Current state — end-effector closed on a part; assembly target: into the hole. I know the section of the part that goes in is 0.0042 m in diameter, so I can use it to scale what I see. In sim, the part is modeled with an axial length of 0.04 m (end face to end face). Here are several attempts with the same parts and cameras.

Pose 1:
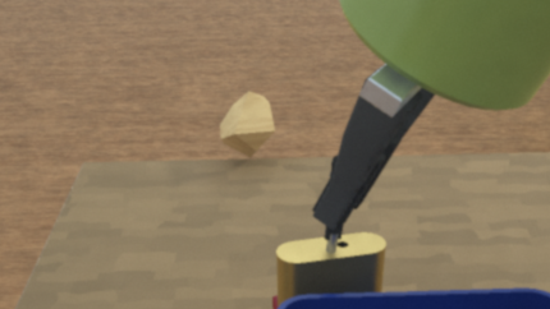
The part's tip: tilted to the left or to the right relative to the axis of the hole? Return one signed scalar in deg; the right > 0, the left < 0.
-5
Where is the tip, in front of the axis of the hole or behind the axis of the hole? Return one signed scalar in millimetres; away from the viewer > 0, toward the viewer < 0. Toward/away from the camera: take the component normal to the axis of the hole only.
-5.6
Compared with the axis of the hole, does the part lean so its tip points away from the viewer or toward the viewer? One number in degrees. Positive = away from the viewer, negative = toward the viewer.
4
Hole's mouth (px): (342,244)

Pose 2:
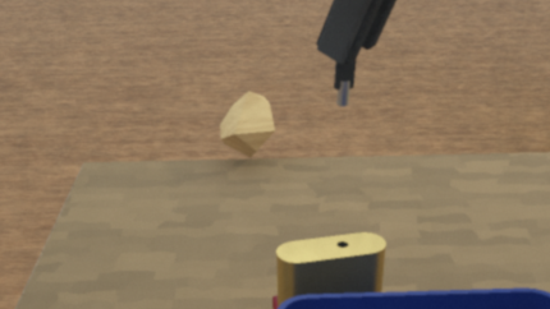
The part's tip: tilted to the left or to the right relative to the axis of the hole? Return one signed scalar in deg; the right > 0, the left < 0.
-2
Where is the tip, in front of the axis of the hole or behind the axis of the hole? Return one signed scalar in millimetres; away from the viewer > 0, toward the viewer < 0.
-6.5
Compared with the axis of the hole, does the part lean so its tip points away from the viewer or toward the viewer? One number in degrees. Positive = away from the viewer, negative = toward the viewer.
7
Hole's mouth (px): (342,244)

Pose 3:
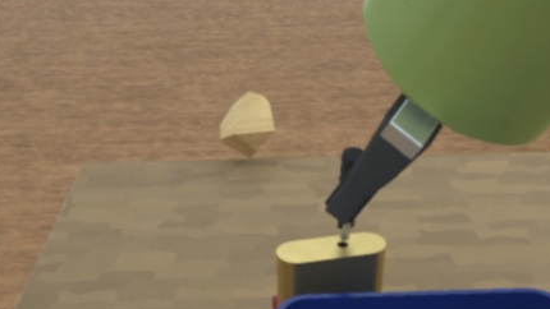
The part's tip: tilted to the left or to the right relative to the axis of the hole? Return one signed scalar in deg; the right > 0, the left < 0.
-3
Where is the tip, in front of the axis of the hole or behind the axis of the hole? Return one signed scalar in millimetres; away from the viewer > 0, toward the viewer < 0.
1.9
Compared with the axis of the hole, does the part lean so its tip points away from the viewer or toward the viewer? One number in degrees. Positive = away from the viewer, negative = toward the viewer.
11
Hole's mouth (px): (342,244)

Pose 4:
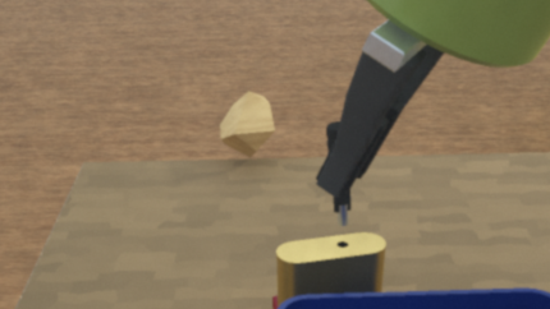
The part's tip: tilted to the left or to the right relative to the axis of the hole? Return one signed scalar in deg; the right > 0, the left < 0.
5
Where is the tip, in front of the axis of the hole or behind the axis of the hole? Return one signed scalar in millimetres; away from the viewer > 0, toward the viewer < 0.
-1.0
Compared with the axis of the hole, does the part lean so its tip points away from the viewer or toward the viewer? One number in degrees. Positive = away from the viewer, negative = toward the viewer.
1
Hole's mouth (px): (342,244)

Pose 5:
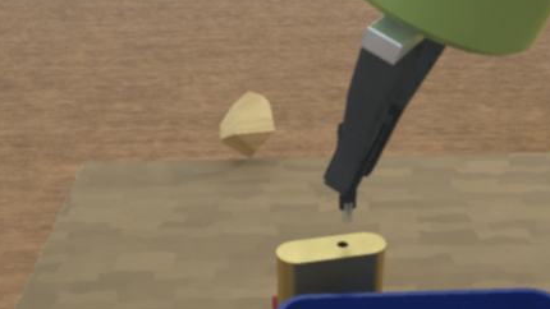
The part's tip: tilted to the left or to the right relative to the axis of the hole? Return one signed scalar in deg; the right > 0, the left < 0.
1
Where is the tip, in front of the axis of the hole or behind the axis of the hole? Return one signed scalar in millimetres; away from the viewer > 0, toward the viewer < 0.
4.3
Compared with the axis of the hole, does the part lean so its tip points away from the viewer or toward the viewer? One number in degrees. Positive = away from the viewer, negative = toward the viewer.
2
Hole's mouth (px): (342,244)

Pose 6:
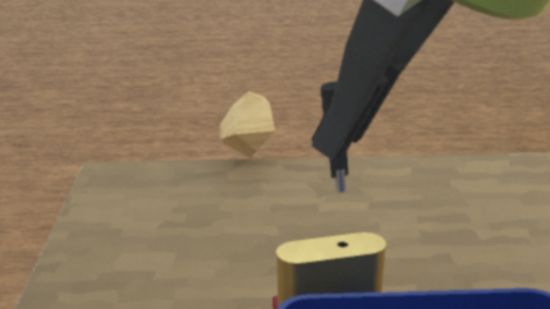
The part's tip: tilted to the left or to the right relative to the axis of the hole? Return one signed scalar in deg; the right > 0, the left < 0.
6
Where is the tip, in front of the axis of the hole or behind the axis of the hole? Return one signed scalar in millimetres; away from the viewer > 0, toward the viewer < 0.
-0.9
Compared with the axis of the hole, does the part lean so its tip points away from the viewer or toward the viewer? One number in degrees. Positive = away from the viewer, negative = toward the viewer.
1
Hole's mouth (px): (342,244)
